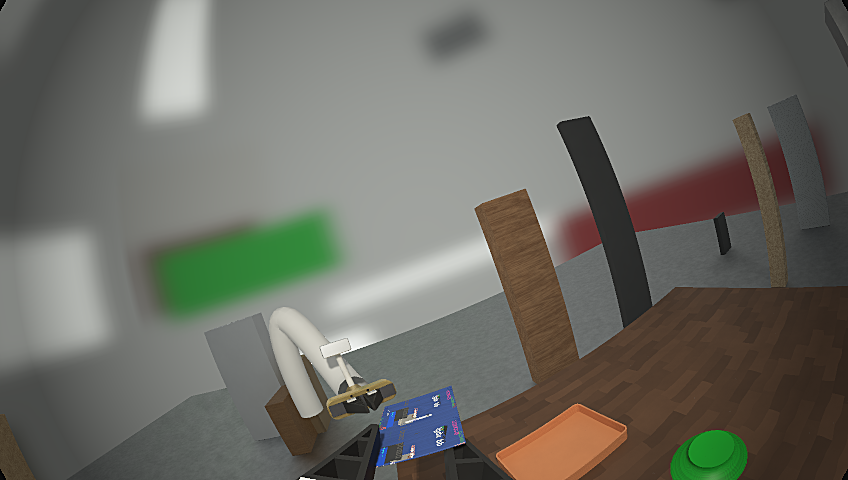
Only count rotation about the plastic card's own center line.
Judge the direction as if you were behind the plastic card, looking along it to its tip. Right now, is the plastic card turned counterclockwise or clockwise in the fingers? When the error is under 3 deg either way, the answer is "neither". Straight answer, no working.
counterclockwise
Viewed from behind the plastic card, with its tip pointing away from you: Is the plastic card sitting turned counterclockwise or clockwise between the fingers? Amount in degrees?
20.3 deg counterclockwise
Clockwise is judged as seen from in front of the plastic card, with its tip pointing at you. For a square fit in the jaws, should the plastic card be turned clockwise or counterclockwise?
counterclockwise
